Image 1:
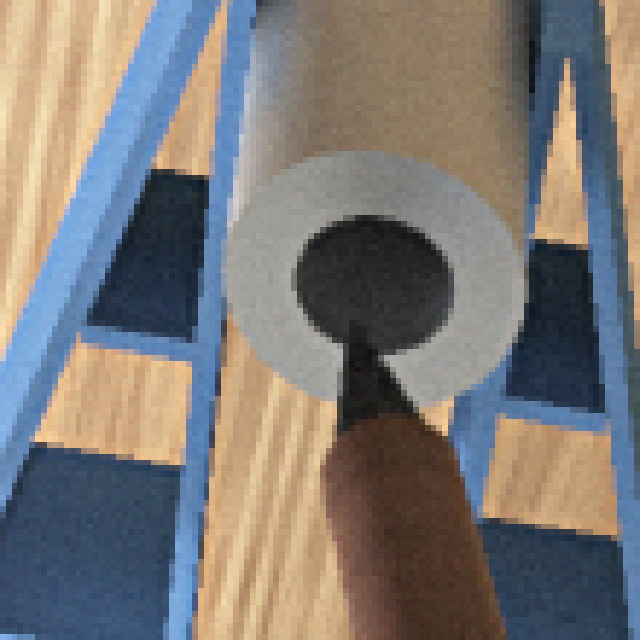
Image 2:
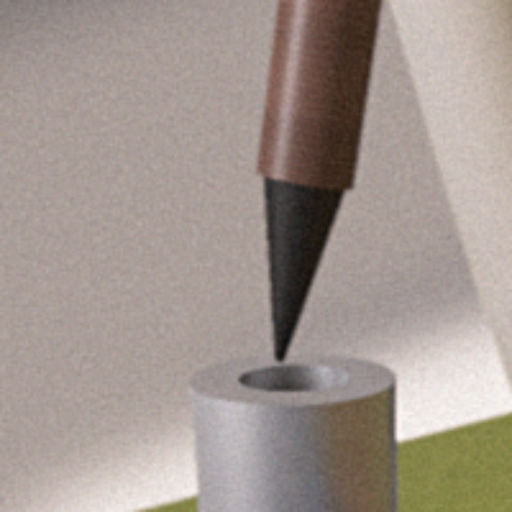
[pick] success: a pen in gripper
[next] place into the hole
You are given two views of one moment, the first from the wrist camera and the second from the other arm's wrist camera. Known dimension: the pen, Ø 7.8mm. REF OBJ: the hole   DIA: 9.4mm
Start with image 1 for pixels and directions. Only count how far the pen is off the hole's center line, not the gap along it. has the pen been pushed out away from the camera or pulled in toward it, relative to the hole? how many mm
pushed out away from the camera, 1.7 mm

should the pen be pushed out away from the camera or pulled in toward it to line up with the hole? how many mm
pulled in toward the camera, 1.7 mm

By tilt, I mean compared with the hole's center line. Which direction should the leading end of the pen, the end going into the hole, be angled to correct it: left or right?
right

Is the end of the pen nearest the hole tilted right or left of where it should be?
left

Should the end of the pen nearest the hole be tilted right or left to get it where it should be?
right

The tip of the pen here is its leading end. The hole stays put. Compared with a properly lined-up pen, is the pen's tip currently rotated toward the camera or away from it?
The tip is rotated 3° away from the camera.

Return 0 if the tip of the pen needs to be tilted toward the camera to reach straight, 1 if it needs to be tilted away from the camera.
0

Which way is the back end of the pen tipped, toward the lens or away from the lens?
Toward the lens

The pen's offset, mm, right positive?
-1.0 mm

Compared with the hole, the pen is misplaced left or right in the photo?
Left

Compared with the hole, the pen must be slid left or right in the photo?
Right
